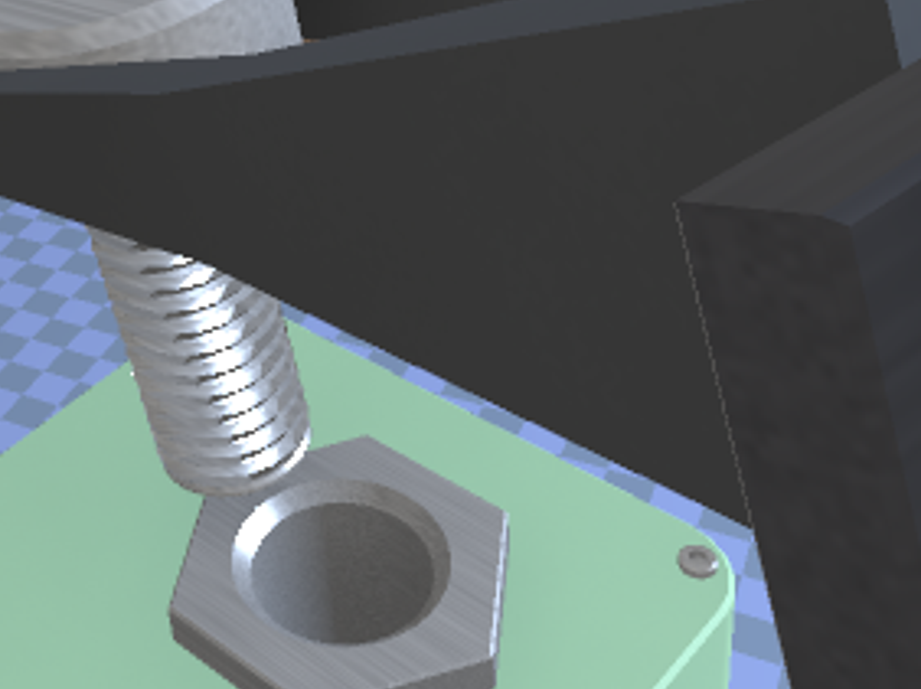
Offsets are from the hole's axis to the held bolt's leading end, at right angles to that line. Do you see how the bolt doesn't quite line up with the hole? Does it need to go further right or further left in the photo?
It needs to go further right.

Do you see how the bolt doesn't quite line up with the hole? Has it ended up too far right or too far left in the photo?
It's ended up too far left.

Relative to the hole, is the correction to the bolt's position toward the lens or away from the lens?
Toward the lens

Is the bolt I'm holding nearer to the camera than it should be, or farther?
It's farther than it should be.

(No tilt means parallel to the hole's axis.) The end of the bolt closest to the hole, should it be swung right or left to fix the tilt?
It should be swung left.

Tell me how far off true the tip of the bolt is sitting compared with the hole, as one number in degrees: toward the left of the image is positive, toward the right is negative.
-6°

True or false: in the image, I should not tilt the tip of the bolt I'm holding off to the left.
False
